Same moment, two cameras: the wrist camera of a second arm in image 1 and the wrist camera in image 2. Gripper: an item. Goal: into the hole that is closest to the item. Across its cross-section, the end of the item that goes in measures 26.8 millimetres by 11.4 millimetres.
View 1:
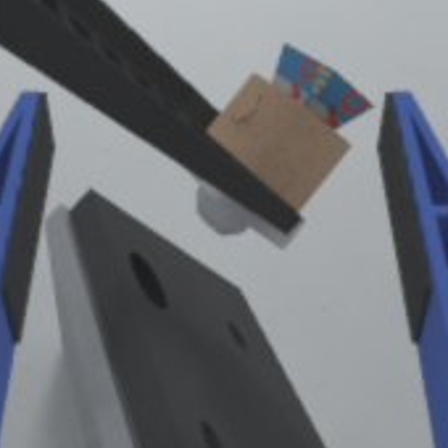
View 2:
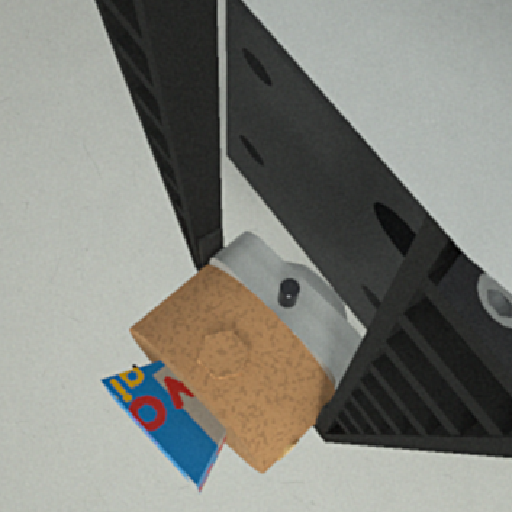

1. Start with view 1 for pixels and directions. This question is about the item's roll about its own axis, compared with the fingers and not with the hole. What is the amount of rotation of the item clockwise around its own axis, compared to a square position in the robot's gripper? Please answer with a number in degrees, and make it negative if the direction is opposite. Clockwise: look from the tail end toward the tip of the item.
0
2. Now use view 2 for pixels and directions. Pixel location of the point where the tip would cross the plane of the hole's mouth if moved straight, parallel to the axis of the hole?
(400, 234)
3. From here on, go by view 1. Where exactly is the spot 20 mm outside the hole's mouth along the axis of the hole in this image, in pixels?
(195, 228)
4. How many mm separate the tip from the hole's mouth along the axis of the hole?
24 mm
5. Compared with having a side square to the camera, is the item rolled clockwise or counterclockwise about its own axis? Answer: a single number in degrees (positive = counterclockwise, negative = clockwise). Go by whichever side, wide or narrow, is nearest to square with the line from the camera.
33
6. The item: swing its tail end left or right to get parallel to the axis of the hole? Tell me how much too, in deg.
5° right
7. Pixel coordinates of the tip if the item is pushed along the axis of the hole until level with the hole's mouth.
(150, 285)
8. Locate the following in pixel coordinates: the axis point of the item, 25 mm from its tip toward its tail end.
(265, 152)
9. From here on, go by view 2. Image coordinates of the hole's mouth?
(408, 244)
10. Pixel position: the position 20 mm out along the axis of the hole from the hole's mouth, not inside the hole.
(344, 286)
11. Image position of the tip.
(322, 285)
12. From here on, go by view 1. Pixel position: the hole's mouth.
(147, 279)
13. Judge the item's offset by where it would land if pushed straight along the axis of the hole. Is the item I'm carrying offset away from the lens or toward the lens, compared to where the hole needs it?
It's offset toward the lens.
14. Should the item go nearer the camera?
No
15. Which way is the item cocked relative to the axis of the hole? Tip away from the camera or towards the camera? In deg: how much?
7° towards
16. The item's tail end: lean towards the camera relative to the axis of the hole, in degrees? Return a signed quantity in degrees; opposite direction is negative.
-7
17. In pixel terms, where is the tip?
(208, 223)
